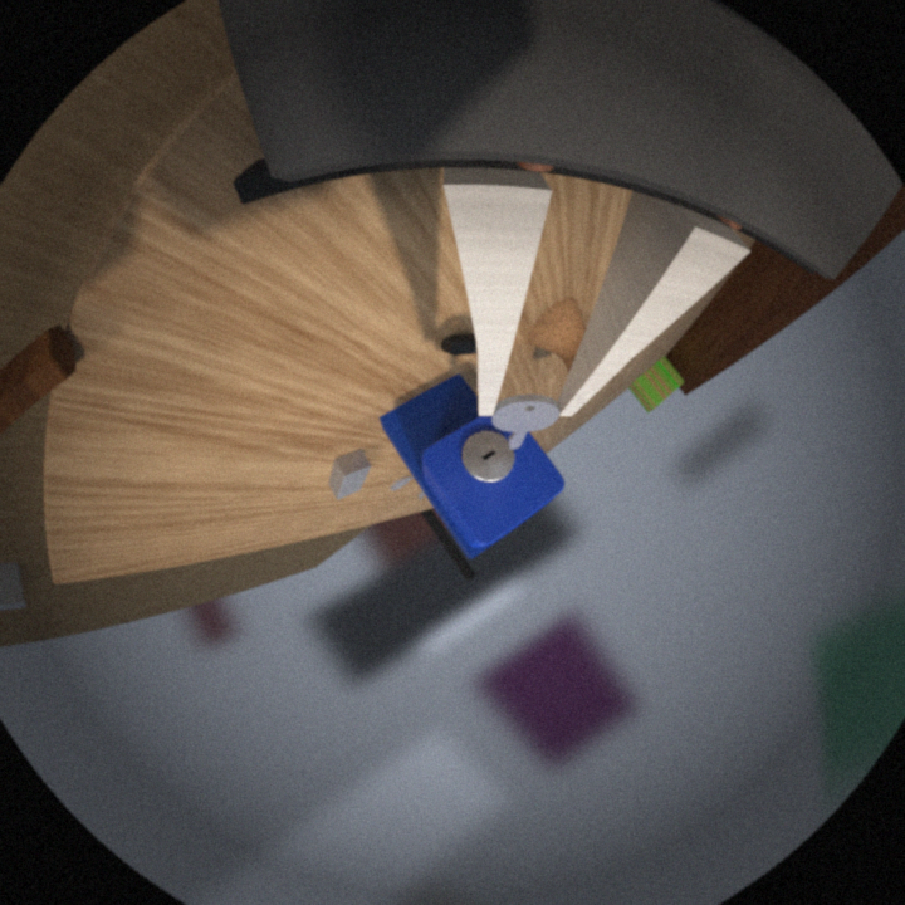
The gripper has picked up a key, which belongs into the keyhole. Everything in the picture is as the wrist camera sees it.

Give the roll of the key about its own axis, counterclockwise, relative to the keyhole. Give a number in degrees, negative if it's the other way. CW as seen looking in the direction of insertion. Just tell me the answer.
-34
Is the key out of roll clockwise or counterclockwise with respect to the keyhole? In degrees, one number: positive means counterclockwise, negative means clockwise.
-34
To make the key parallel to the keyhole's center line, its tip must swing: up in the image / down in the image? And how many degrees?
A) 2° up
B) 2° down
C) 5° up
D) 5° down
A
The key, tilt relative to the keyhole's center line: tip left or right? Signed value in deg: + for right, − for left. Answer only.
5
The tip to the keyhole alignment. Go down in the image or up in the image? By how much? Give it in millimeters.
down, 1.0 mm
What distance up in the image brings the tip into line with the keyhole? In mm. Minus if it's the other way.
-1.0
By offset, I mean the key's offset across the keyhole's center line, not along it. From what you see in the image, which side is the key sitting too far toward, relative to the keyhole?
The right
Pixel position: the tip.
[511, 447]
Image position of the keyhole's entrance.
[489, 455]
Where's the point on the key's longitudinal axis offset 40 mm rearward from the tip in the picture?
[527, 408]
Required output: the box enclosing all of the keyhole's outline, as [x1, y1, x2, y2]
[481, 449, 496, 460]
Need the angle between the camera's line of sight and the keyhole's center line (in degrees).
21°
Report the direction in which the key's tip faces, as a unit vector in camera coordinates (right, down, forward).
[0.01, 0.36, 0.93]
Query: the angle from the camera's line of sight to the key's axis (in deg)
24°
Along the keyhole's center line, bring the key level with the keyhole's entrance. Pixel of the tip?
[507, 453]
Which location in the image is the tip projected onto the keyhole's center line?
[492, 449]
